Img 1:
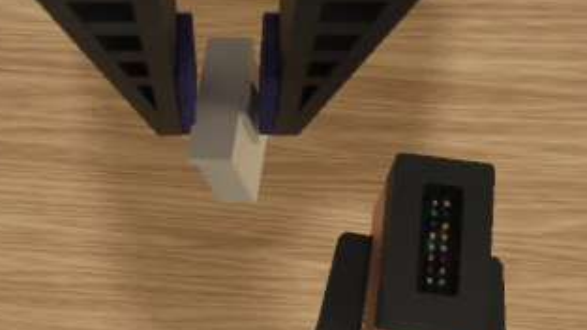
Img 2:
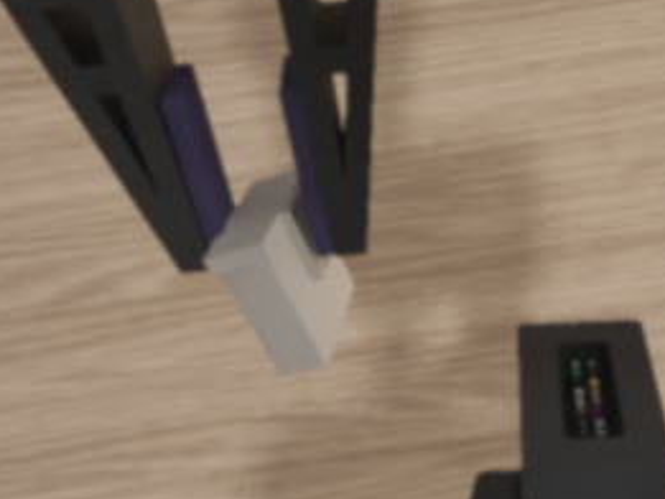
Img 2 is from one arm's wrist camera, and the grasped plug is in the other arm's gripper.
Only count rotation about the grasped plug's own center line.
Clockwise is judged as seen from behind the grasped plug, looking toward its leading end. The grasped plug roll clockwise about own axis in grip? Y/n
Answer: Yes
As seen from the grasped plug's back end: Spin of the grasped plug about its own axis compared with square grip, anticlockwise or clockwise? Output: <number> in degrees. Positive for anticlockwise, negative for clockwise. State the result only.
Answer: -9.1
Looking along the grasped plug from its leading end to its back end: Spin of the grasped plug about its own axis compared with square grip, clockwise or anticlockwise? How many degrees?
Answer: Anticlockwise, 9.1°
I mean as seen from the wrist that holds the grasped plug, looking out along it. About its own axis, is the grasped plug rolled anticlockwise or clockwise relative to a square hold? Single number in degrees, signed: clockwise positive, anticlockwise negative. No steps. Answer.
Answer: 9.1
